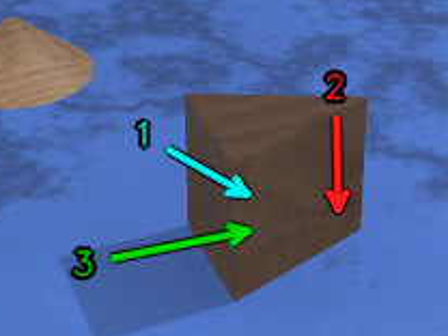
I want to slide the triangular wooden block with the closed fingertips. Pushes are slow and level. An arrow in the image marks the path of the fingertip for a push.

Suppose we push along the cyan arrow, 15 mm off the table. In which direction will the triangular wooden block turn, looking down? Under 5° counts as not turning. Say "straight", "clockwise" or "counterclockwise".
counterclockwise
